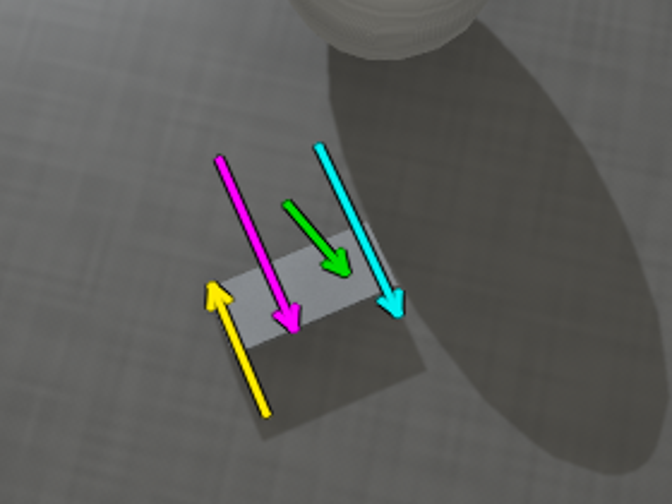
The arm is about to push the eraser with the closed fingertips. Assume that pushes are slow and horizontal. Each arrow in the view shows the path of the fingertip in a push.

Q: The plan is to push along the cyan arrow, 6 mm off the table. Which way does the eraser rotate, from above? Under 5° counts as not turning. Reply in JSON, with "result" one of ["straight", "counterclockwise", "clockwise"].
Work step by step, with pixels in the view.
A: The push goes from [318, 146] to [398, 313].
In the view, it goes mostly down.
The center of mass is at [300, 290].
The push's line passes right of the center of mass.
Pushing down, right of the center of mass, turns it clockwise.
Answer: {"result": "clockwise"}
